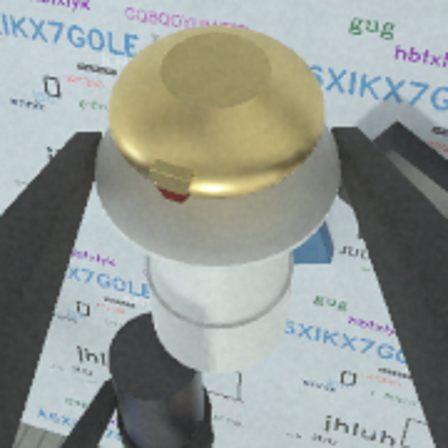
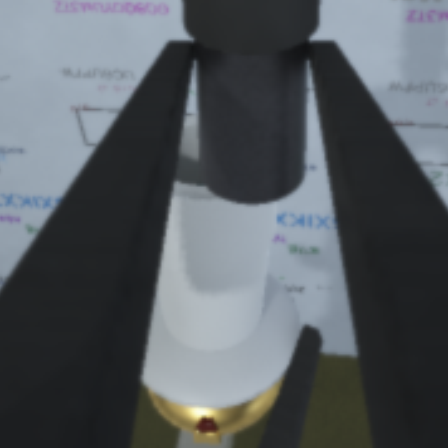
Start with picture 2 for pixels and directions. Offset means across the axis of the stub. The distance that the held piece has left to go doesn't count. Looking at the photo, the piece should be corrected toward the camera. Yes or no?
Yes
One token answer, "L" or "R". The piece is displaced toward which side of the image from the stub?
L
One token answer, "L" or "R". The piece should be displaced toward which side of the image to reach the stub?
R
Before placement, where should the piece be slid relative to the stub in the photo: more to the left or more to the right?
It should be slid more to the right.
